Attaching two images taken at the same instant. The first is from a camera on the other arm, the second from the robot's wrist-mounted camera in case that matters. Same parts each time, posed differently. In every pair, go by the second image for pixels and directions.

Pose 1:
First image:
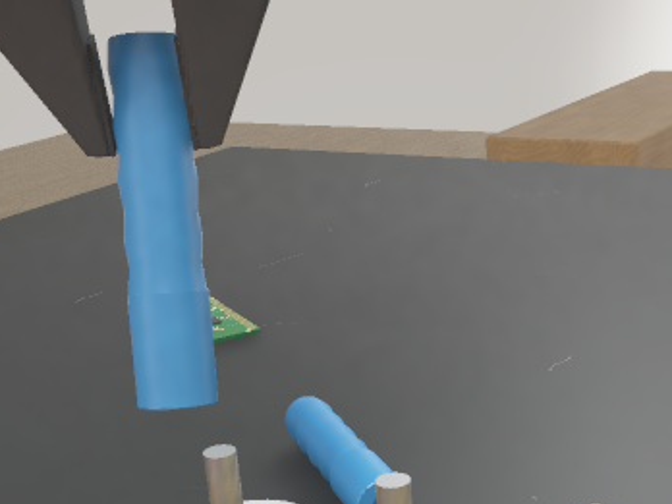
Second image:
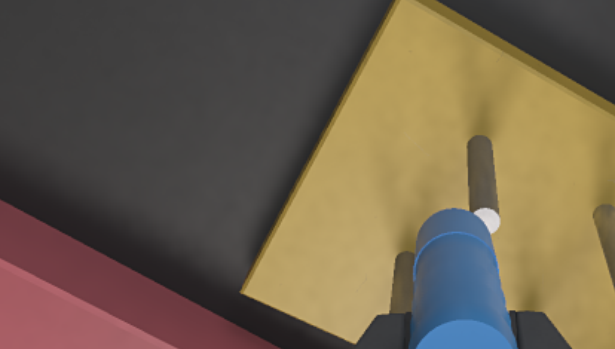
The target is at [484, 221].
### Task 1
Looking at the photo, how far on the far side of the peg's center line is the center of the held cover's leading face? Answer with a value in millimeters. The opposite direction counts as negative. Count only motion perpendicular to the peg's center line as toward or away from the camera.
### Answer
-0.3

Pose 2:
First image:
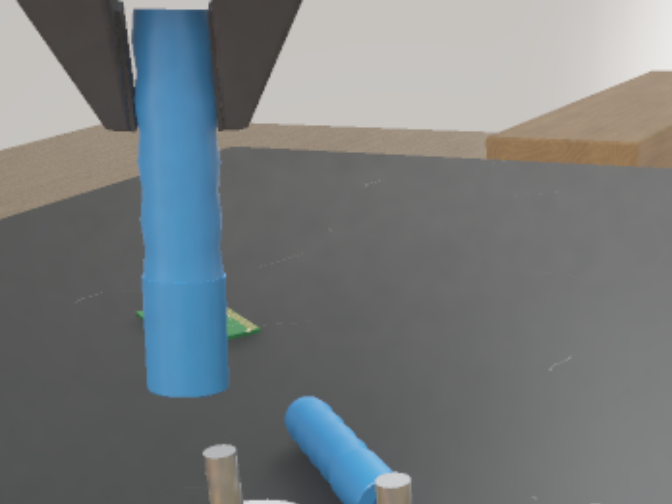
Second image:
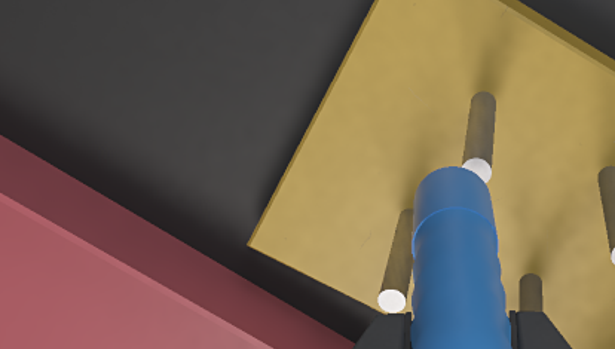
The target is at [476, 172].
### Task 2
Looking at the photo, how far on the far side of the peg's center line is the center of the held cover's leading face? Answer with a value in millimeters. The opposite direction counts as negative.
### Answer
0.7

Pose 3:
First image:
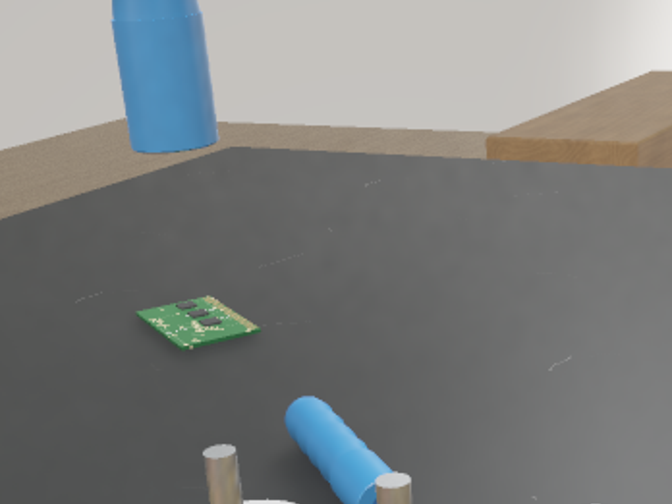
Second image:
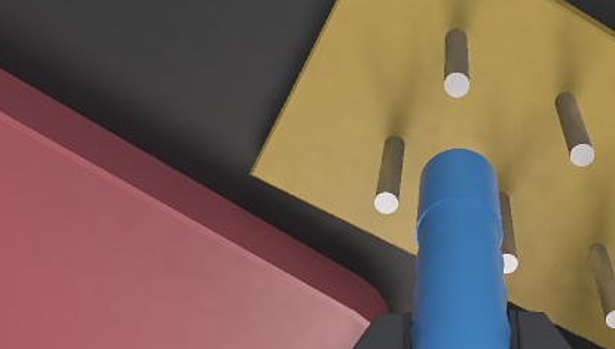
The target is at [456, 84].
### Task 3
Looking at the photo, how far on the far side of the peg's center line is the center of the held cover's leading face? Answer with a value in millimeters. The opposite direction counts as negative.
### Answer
0.0

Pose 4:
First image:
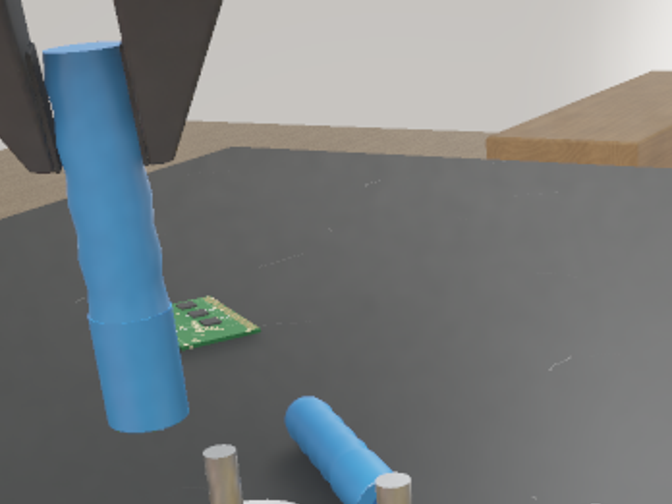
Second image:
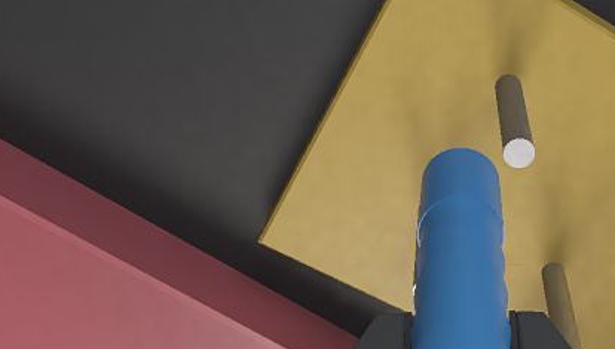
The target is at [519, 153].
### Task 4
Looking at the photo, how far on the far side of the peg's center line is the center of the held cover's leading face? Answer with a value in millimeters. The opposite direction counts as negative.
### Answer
1.2

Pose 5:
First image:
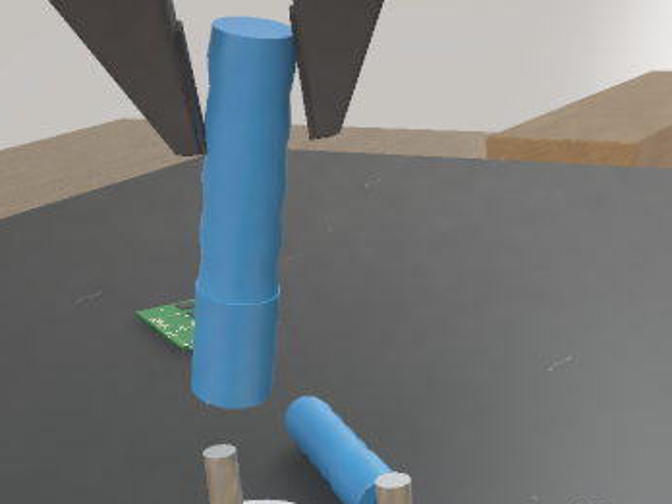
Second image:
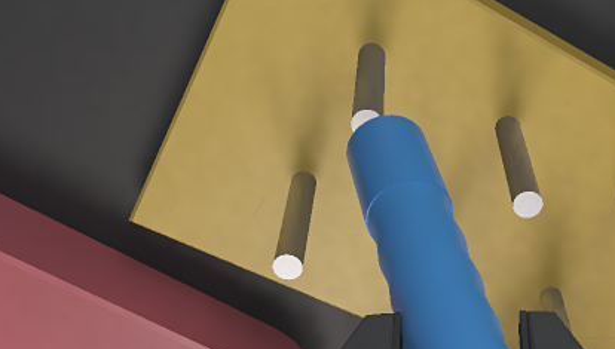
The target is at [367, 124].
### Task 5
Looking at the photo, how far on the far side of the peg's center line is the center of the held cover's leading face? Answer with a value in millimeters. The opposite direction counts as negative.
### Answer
-0.7

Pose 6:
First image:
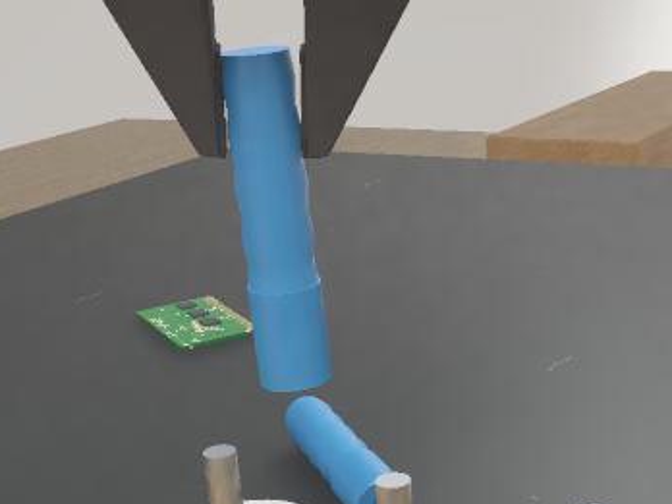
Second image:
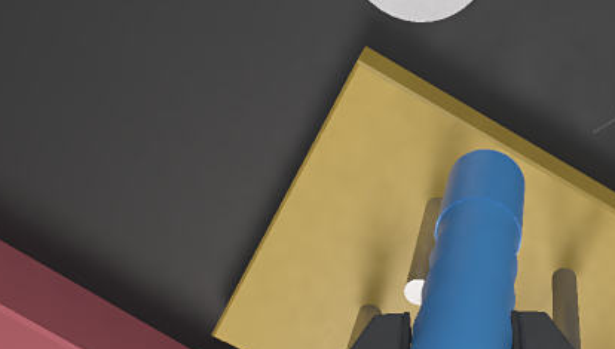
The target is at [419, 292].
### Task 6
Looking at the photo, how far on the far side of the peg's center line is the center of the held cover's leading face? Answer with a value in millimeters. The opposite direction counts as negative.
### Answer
-30.5
